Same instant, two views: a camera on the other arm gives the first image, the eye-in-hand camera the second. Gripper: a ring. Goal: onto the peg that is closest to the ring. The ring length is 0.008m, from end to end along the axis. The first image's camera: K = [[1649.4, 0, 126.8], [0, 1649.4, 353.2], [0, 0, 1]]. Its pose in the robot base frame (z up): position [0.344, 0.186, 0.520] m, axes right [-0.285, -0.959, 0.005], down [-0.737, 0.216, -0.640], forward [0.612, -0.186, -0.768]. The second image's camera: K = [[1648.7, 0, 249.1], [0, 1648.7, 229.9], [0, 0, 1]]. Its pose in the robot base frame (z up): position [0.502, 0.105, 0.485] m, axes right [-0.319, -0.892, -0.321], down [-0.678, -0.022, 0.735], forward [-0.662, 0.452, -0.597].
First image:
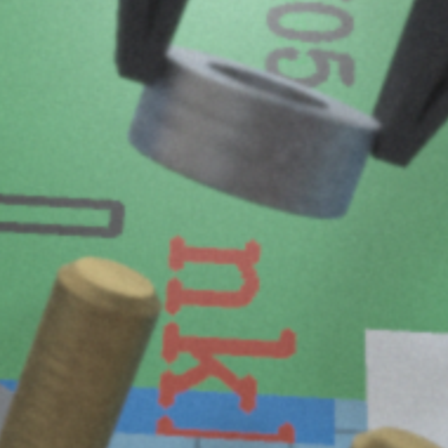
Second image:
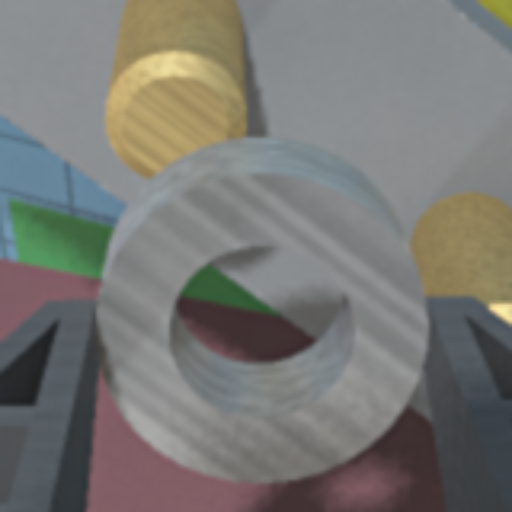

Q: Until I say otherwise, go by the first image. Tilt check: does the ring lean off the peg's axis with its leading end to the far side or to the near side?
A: near side
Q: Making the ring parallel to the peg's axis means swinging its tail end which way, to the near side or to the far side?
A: near side
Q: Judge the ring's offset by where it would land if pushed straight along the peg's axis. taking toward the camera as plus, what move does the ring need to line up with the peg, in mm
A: -3.8 mm
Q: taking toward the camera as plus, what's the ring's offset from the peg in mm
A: +3.8 mm
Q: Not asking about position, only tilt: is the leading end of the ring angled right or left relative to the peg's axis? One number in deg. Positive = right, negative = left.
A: 1
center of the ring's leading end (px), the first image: x=235, y=176
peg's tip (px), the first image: x=115, y=276
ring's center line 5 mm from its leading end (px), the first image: x=257, y=117
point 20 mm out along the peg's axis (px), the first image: x=196, y=59
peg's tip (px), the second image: x=175, y=126
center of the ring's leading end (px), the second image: x=258, y=284
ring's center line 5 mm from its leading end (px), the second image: x=260, y=315
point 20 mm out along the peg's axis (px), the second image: x=167, y=257
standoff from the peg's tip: 13.1 mm
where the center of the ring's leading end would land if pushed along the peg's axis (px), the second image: x=254, y=197
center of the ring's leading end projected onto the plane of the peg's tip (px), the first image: x=179, y=318
